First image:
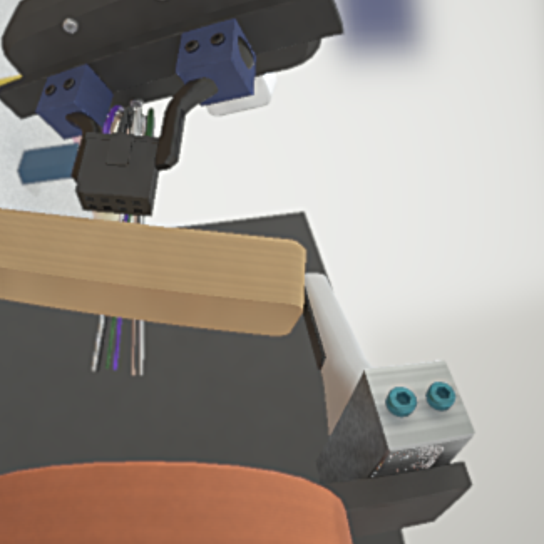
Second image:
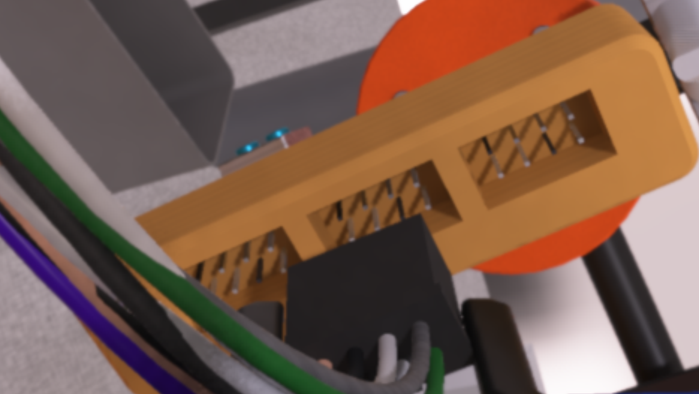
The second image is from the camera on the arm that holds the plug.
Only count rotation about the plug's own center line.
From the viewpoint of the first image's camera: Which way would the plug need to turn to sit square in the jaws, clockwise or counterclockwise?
Counterclockwise
